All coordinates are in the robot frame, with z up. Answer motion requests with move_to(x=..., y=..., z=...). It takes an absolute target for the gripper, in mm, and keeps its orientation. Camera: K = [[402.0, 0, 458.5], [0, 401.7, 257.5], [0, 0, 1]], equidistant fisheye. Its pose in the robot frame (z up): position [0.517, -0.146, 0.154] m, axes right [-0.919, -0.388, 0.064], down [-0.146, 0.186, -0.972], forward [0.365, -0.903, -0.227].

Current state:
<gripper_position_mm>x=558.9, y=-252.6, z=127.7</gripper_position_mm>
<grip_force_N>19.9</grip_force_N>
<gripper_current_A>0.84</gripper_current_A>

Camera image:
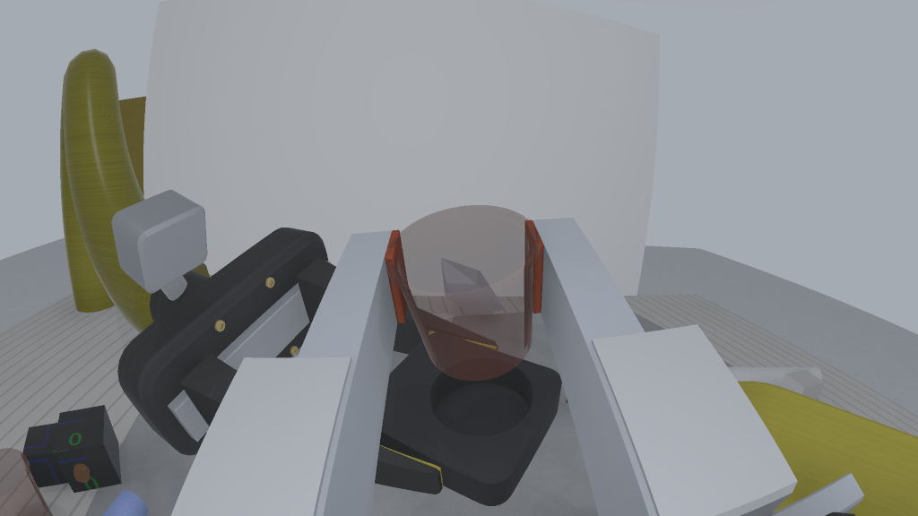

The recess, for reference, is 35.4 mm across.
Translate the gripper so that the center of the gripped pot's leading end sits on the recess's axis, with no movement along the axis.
move_to(x=558.6, y=-251.2, z=127.2)
